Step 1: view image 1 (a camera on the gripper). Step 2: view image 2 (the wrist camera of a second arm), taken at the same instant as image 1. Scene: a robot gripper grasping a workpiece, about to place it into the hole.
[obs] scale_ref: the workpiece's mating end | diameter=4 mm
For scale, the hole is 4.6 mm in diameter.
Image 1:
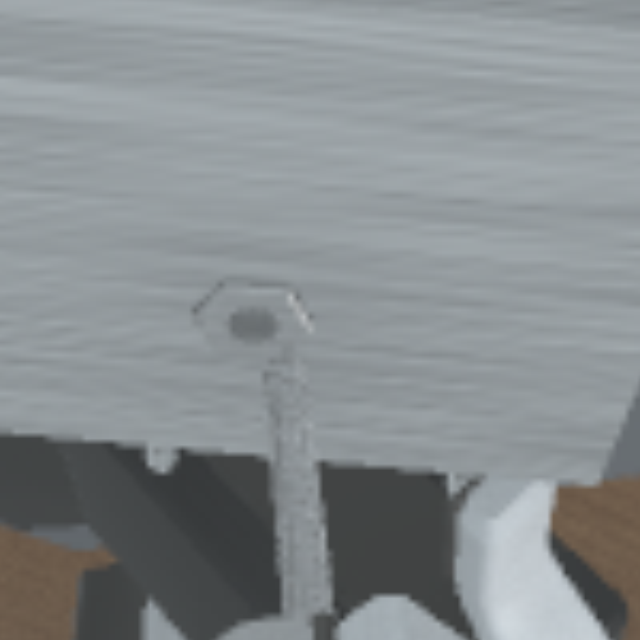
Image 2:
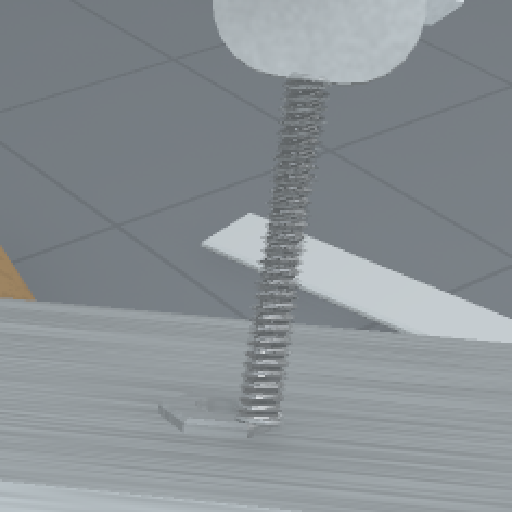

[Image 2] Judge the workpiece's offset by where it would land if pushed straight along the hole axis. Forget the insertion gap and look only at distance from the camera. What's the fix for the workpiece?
Move it away from the camera.
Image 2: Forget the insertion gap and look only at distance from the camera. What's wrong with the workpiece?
Too close to the camera.
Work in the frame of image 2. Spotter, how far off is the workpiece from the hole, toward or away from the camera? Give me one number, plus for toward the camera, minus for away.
+5.5 mm
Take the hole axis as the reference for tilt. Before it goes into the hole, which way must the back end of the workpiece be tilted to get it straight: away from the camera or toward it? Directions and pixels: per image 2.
The back end must be tilted 10° toward the camera.
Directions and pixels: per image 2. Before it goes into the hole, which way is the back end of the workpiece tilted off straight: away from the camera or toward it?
The back end is tilted 10° away from the camera.
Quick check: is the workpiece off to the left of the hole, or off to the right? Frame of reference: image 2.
It's off to the right.
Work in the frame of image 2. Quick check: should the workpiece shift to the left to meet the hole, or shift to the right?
It should shift to the left.
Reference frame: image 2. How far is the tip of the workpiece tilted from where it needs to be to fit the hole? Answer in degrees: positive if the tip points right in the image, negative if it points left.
-4°
